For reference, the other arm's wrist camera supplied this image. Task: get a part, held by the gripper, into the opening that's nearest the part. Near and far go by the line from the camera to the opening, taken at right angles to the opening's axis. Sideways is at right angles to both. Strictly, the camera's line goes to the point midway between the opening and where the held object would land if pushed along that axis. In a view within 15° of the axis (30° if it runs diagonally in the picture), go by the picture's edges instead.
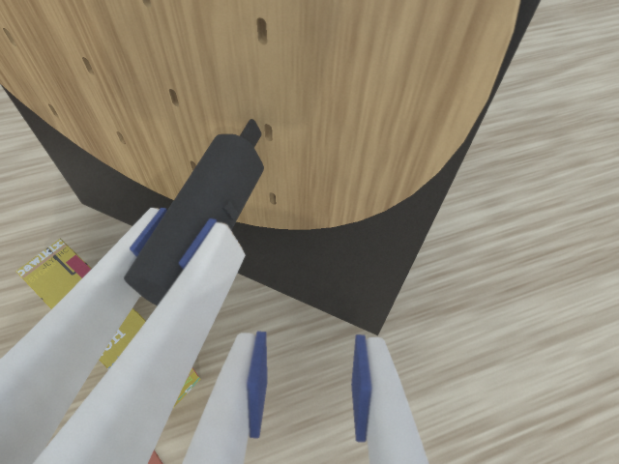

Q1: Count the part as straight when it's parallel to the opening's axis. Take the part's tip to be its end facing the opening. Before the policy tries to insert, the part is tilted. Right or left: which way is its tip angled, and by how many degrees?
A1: Left, 4 degrees
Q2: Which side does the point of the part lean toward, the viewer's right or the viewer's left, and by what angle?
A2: The viewer's left, 4°
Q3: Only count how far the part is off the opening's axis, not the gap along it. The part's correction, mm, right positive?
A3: 5 mm
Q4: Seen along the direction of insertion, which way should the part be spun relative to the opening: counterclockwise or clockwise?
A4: It should be spun clockwise.
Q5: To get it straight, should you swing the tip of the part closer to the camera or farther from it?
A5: closer
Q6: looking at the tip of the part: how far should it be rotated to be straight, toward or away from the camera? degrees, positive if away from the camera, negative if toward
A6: -3°
